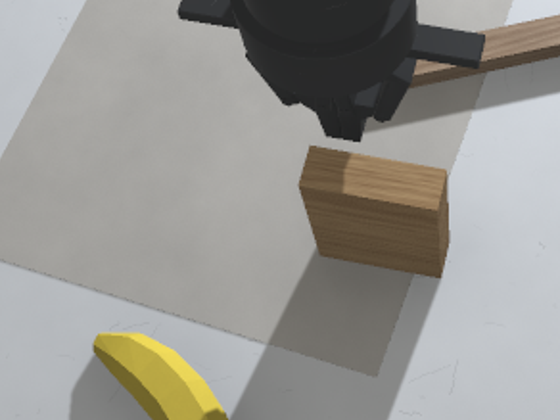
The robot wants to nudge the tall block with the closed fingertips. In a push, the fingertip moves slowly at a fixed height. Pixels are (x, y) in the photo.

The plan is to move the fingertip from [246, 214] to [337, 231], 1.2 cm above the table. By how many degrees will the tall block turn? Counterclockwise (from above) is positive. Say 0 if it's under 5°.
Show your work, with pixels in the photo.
In the photo, it goes mostly right.
The center of mass is at [379, 215]. Projected to the push's height, it's at [383, 239].
The push's line passes through the center of mass.
Pushing right, through the center of mass, slides it with almost no turn.
Answer: 0
